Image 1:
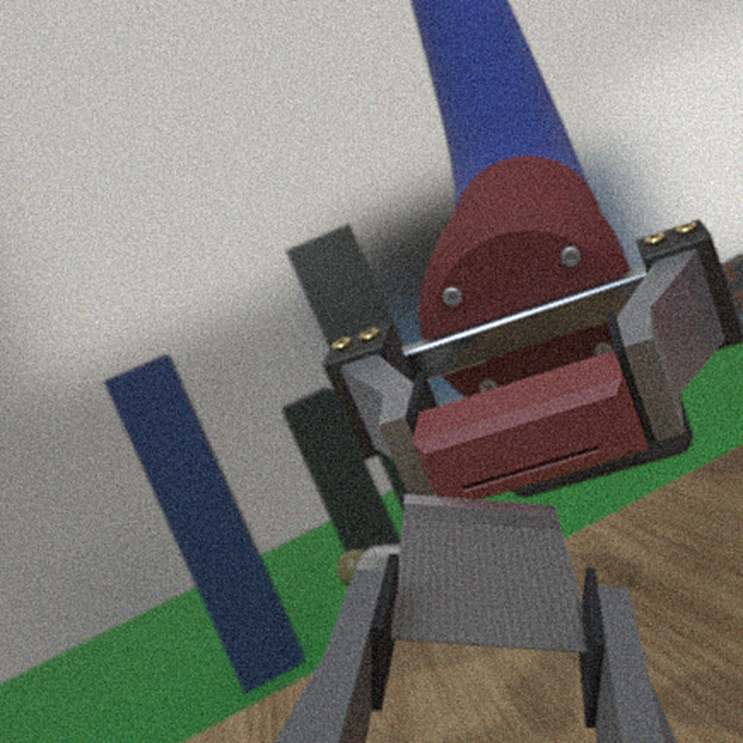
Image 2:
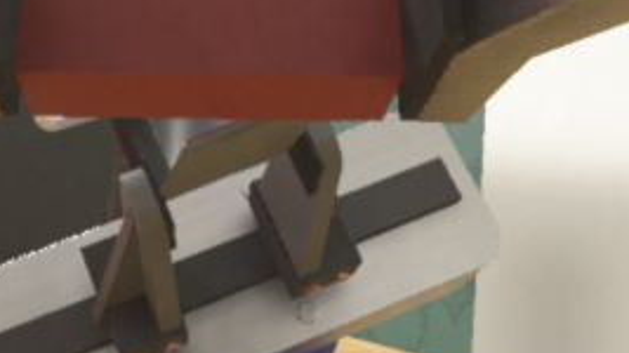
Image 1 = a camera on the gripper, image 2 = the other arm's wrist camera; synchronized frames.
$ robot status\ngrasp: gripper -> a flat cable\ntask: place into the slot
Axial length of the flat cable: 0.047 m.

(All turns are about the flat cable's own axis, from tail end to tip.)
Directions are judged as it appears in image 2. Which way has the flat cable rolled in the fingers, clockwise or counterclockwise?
Counterclockwise
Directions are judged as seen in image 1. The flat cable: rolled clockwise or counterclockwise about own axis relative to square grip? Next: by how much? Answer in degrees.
Clockwise, 3°
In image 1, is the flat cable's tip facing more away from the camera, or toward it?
Away
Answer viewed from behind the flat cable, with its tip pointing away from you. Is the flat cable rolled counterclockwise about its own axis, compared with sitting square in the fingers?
No
